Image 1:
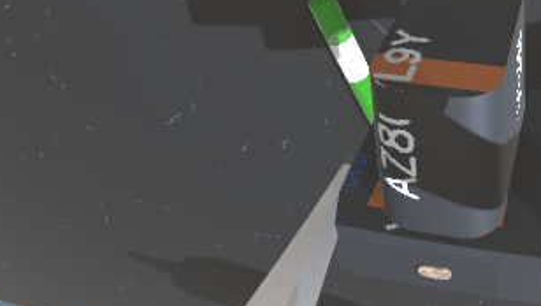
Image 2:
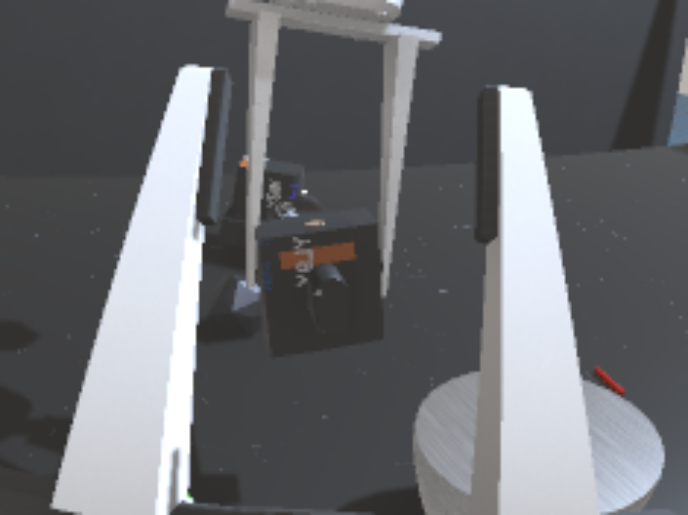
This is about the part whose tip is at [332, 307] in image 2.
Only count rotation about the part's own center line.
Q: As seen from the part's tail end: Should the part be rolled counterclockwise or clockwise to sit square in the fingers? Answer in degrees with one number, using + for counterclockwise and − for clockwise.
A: 14
